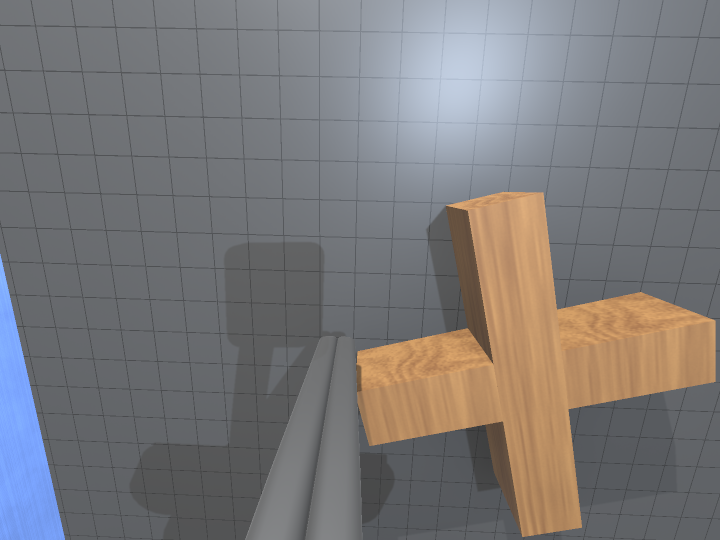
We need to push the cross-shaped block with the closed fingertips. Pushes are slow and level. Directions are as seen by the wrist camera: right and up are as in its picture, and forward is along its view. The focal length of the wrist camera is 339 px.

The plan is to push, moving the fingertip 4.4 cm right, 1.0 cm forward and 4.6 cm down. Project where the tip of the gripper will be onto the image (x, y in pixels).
(441, 446)

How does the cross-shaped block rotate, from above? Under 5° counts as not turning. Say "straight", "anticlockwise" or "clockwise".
anticlockwise
